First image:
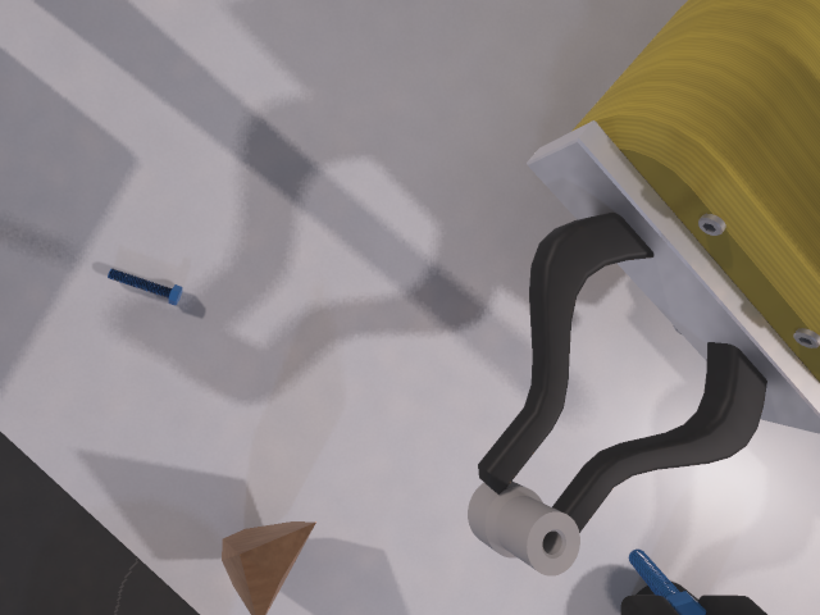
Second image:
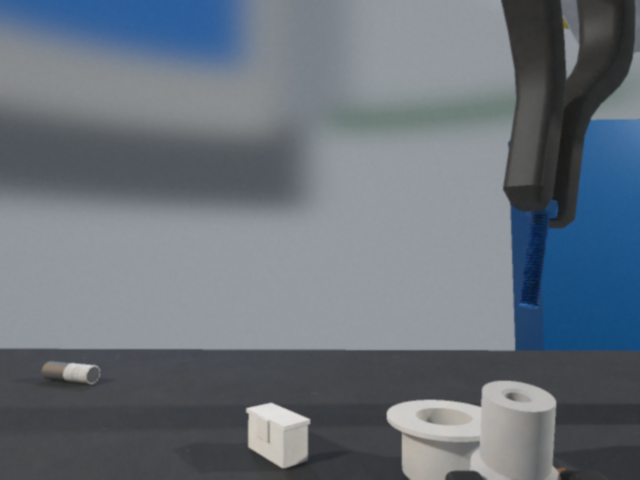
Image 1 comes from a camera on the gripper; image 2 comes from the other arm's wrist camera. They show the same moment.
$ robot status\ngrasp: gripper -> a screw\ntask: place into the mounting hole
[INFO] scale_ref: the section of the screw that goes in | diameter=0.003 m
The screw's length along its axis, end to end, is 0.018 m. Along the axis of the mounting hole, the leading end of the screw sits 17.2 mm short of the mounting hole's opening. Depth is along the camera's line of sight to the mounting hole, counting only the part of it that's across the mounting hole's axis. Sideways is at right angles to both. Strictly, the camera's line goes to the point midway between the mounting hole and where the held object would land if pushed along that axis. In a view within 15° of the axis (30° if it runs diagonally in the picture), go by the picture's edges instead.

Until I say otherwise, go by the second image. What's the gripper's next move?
Tilt the screw's back end 4 degrees left and 21 degrees closer to the camera, pivoting on its tip. Shift the screw 0.9 mm left and 5.2 mm farther from the camera. Then slide it straight in.
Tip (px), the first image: (637, 557)
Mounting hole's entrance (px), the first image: (554, 543)
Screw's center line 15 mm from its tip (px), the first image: (678, 607)
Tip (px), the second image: (528, 307)
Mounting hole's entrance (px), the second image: (517, 395)
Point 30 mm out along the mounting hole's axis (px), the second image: (526, 225)
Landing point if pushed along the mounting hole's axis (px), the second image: (523, 409)
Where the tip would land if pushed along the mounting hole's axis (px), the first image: (573, 525)
